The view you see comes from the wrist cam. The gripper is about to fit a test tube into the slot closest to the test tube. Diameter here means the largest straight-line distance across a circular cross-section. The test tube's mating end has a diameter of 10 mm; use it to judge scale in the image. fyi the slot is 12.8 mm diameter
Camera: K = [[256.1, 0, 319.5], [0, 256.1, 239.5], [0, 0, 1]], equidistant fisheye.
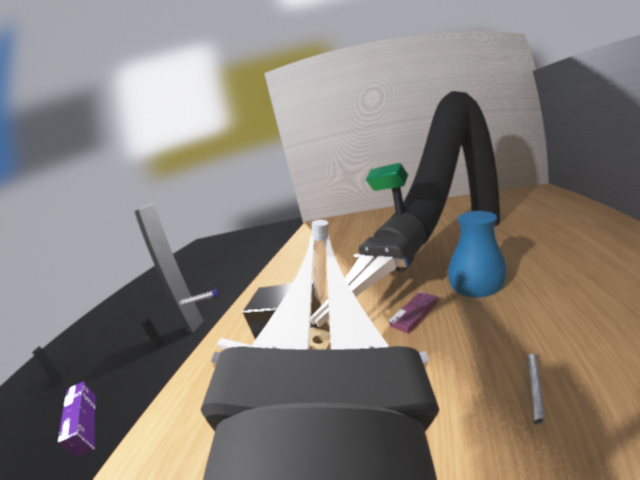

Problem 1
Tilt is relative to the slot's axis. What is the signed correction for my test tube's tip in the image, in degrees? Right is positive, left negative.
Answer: 2.0°
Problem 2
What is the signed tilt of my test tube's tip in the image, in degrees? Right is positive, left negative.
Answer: -2.0°
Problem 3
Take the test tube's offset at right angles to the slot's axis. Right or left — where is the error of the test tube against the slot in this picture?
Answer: Right
